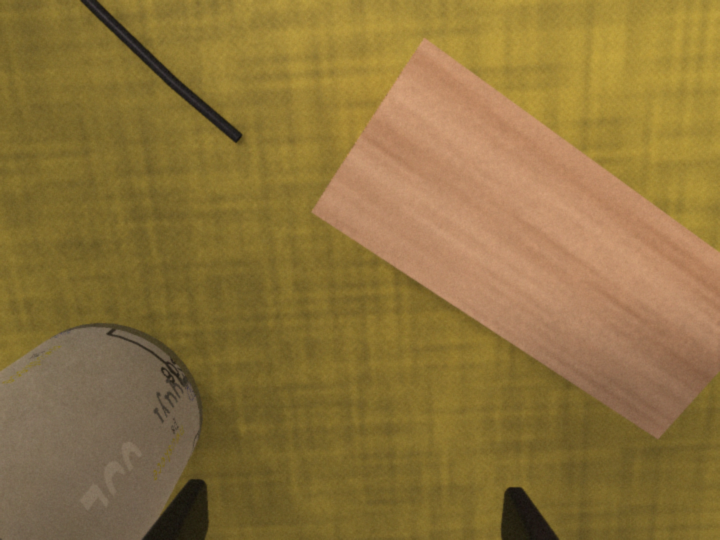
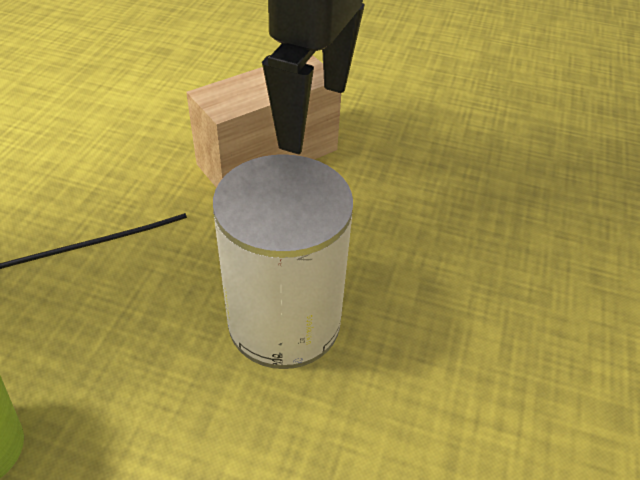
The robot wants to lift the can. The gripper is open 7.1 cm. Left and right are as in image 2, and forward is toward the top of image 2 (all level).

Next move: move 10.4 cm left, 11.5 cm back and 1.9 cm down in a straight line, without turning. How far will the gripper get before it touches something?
About 3.4 cm
